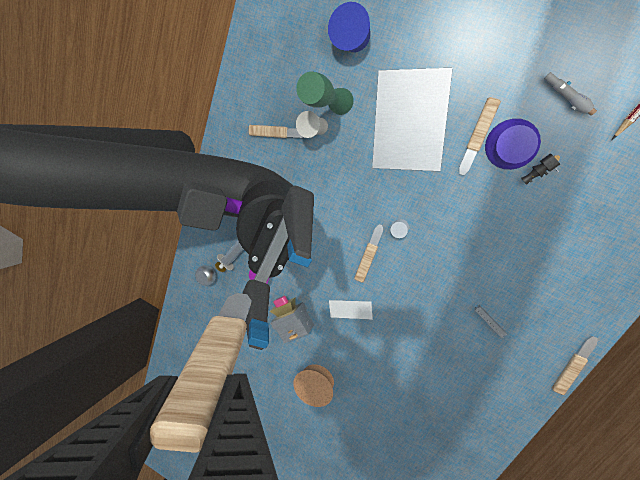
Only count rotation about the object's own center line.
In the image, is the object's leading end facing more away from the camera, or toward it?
away
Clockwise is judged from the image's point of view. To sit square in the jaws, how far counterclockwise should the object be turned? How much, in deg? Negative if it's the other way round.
9
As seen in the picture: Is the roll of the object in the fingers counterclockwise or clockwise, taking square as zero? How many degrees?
clockwise, 9°
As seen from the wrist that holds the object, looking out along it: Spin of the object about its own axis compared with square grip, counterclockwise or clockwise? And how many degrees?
clockwise, 9°
